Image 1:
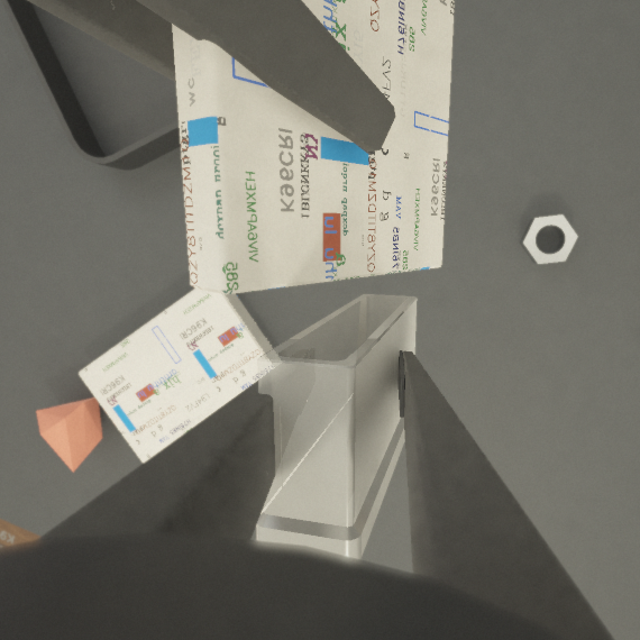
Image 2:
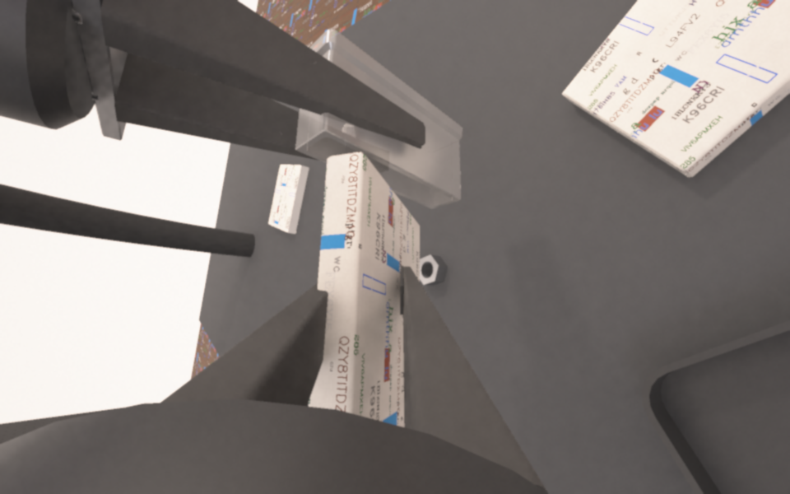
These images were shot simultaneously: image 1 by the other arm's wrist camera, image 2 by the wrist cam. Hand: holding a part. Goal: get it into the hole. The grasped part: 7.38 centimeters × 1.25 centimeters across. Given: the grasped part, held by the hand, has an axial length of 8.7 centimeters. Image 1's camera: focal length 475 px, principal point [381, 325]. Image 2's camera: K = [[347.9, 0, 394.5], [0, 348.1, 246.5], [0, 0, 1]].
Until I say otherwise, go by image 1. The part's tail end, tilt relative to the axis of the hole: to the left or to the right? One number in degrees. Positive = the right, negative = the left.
0
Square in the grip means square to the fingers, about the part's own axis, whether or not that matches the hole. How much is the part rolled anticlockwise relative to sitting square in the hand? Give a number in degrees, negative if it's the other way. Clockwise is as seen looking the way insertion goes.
17
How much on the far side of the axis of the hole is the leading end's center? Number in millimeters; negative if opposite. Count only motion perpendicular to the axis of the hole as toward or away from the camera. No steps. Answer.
-5.0
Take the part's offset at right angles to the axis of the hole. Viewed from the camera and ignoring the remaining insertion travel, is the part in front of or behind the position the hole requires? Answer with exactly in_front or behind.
in_front
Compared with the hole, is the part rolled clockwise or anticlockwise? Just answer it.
clockwise
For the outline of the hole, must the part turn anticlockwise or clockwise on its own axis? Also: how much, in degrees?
27 deg anticlockwise
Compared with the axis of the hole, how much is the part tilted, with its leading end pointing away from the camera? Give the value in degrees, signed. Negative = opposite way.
0
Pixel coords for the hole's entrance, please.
[359, 318]
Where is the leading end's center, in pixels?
[342, 275]
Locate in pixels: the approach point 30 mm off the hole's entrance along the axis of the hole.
[360, 199]
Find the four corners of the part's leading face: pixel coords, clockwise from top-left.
[190, 288], [411, 264], [441, 267], [223, 294]
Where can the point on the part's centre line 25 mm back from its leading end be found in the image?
[342, 168]
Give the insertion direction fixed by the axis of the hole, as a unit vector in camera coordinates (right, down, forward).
[-0.02, 0.97, 0.22]
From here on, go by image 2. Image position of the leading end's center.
[384, 198]
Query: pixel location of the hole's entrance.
[390, 178]
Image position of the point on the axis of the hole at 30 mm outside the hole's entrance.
[388, 247]
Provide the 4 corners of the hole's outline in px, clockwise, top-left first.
[304, 150], [326, 135], [454, 200], [432, 206]
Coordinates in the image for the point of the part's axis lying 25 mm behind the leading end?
[382, 260]
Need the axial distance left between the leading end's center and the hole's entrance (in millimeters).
11.8
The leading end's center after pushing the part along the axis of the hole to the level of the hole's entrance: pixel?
[384, 171]
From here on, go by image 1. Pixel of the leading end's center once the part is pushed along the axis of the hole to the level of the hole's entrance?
[342, 322]
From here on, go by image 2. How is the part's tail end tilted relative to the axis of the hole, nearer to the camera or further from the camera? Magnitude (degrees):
0 deg
